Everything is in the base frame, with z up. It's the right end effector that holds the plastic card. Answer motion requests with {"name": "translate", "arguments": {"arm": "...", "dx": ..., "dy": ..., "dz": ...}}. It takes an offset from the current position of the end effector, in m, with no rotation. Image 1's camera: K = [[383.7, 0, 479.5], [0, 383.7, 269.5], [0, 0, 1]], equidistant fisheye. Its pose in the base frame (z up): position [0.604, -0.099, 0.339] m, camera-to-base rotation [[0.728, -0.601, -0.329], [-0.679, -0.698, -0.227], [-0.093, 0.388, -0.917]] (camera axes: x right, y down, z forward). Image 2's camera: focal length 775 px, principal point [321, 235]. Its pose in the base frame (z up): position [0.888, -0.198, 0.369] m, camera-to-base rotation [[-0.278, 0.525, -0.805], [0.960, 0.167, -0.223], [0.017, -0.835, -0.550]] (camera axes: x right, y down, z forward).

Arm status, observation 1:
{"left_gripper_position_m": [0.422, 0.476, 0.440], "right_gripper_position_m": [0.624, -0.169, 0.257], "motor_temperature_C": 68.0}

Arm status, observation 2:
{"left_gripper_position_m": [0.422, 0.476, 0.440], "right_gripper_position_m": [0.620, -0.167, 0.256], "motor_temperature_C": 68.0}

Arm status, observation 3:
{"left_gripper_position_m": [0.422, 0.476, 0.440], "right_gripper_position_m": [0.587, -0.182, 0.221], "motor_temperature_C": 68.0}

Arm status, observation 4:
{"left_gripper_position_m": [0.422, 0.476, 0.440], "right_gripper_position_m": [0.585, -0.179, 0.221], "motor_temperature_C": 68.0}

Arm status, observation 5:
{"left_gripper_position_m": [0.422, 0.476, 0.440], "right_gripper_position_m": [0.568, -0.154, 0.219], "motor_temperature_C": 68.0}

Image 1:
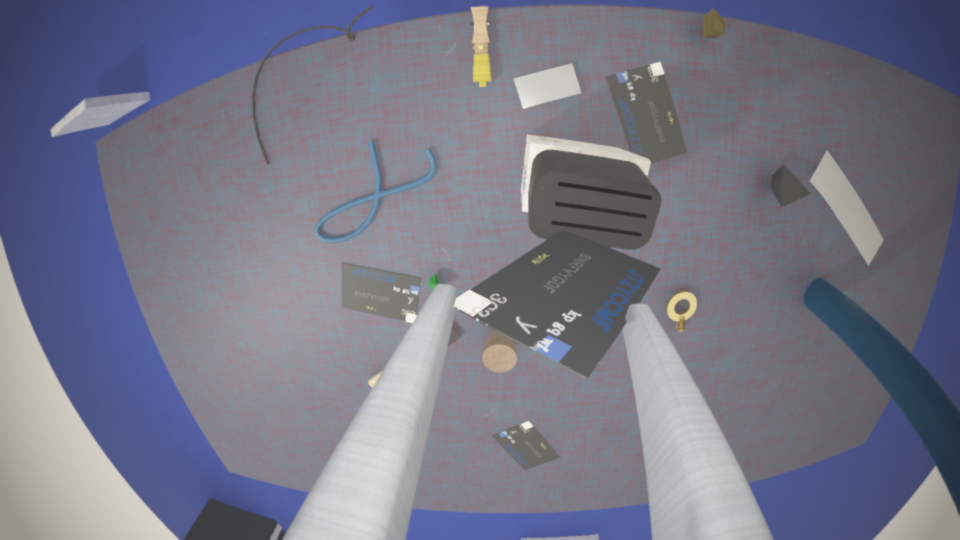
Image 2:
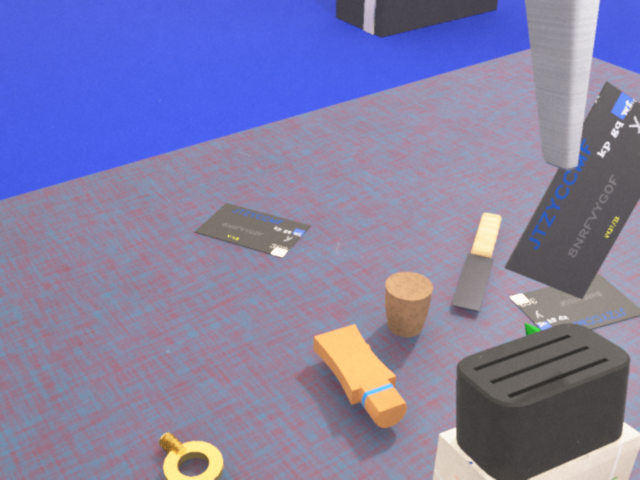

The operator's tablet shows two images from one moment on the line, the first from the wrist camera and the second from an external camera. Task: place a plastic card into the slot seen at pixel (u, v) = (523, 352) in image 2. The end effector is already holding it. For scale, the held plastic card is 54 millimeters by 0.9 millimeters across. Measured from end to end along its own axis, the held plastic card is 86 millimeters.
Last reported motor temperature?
68.0 C

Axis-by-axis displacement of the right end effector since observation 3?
[-0.019, 0.028, -0.002]

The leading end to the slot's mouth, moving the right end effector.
{"name": "translate", "arguments": {"arm": "right", "dx": 0.000, "dy": -0.003, "dz": -0.040}}

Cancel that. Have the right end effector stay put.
{"name": "translate", "arguments": {"arm": "right", "dx": 0.000, "dy": 0.000, "dz": 0.000}}
